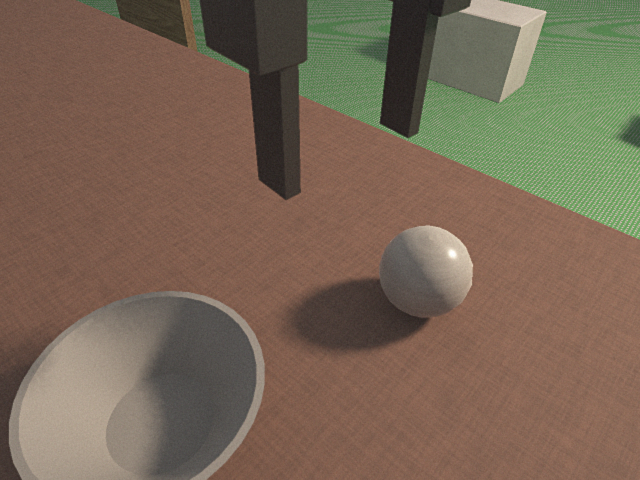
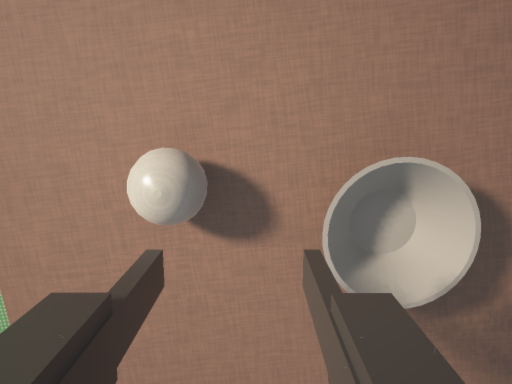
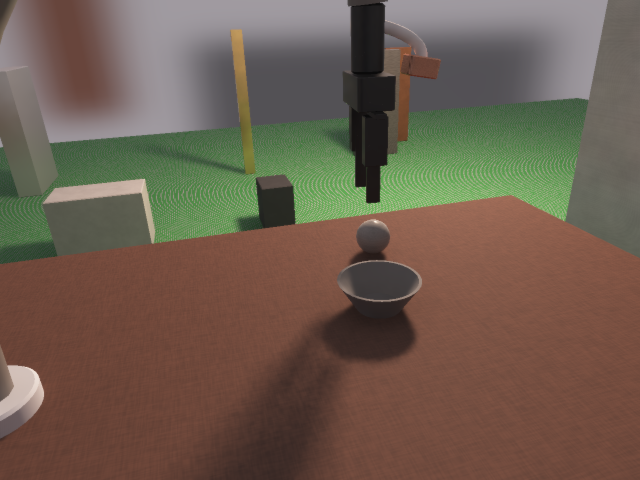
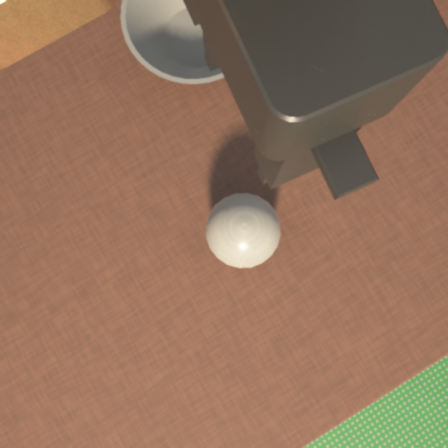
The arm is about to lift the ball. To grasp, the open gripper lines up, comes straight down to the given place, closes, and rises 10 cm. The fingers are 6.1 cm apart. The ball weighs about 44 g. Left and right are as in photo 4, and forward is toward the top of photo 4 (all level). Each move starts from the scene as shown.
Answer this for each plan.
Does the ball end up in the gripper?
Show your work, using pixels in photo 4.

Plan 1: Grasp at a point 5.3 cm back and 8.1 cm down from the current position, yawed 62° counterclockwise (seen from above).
Open fingertips: (199, 225) and (288, 231)
Their height above the table: 3.2 cm
Way in: clear.
The fingers overlap it by 2.0 cm from their tips.
Width at the pads: 4.9 cm
Once gripped, the pads press on it about 10° from head-on.
Weight: about 44 g
Center of mass: (243, 230), 0.1 cm horizontally from the middle of where it's gripped
The pads can hold that.
Answer: Yes.

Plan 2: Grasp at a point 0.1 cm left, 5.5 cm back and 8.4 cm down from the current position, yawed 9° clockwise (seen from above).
Open fingertips: (230, 189) and (252, 274)
Their height above the table: 2.9 cm
Way in: clear.
The fingers overlap it by 2.3 cm from their tips.
Width at the pads: 5.1 cm
Once gripped, the pads press on it about 10° from head-on.
Weight: about 44 g
Center of mass: (243, 230), 0.2 cm horizontally from the middle of where it's gripped
The pads can hold that.
Answer: Yes.
